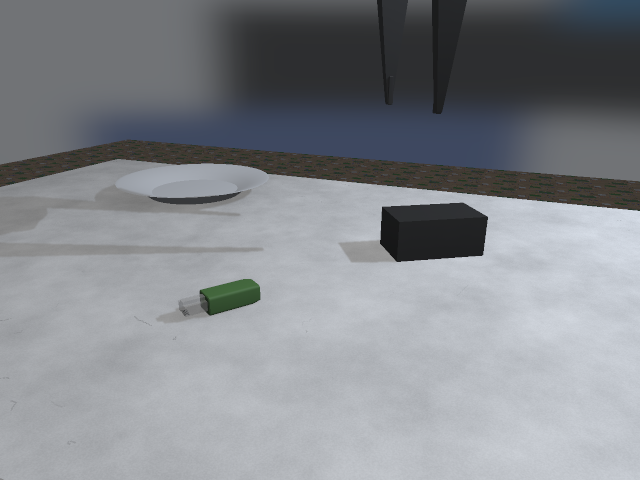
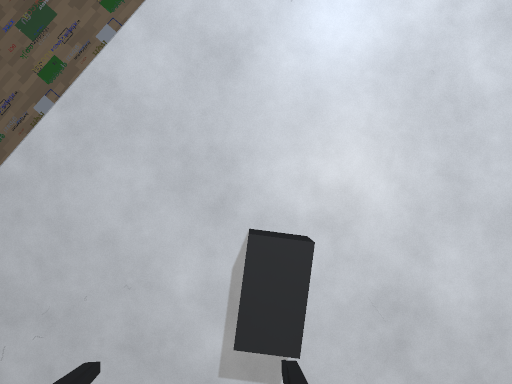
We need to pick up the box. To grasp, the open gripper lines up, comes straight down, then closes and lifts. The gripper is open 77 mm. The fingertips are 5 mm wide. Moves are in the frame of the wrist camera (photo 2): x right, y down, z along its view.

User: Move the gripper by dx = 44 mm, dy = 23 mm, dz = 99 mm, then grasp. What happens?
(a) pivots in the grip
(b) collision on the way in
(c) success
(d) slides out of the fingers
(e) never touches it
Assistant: c

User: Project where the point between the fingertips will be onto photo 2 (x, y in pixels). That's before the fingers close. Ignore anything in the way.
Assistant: (279, 330)

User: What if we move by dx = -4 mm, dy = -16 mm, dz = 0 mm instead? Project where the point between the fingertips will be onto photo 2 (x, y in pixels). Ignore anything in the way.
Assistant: (182, 329)

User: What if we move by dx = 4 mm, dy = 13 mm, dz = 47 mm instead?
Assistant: (213, 348)

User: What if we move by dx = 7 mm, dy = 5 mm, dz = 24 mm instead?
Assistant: (214, 352)

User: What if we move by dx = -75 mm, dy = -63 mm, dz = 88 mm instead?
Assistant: (102, 208)

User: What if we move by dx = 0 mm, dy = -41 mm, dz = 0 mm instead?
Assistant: (191, 270)

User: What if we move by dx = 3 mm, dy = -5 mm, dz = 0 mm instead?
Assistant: (198, 353)

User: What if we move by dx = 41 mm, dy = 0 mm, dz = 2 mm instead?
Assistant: (285, 363)
